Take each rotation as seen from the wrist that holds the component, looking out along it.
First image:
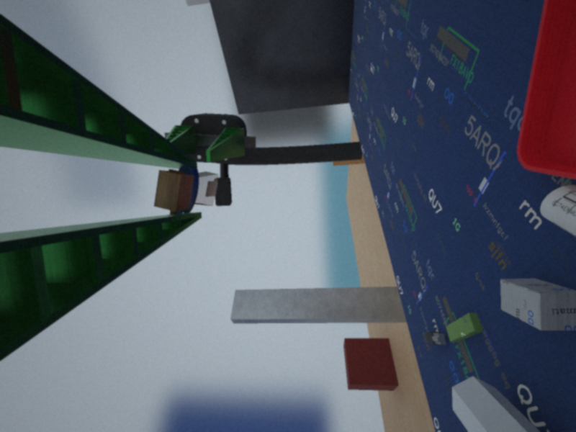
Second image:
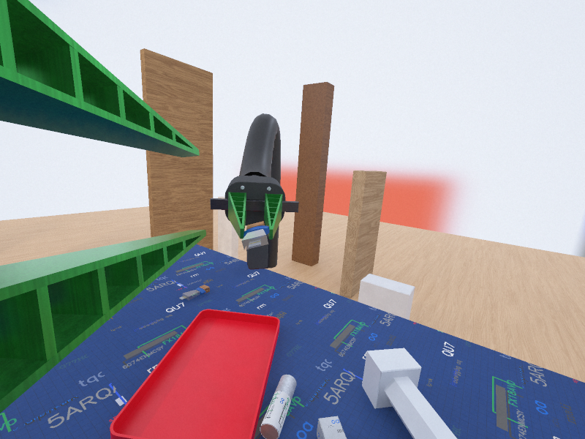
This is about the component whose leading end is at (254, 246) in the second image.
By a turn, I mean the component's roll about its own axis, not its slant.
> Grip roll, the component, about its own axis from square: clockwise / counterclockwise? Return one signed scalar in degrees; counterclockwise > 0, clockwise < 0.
-16
